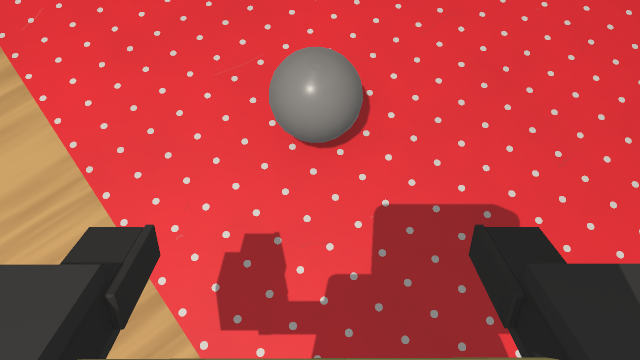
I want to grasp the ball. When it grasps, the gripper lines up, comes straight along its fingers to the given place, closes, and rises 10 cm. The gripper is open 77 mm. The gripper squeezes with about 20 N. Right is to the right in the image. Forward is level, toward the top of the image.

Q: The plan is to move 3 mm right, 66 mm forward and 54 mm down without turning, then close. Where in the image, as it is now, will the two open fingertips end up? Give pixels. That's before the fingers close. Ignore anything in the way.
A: [230, 113] and [415, 114]

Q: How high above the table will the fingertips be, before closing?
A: 40 mm

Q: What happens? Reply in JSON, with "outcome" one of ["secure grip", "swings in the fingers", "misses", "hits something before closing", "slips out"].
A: {"outcome": "misses"}

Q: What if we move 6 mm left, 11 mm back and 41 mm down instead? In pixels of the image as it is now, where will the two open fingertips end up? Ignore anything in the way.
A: [176, 304] and [414, 304]

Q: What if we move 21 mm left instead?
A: [73, 239] and [387, 239]

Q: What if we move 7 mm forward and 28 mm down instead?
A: [191, 239] and [438, 239]

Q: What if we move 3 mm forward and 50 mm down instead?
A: [206, 265] and [423, 265]

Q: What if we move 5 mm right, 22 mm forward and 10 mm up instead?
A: [176, 140] and [494, 141]

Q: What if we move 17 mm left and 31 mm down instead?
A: [136, 263] and [384, 262]

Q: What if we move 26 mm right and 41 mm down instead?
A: [277, 269] and [508, 268]

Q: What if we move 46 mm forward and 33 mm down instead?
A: [206, 133] and [423, 134]
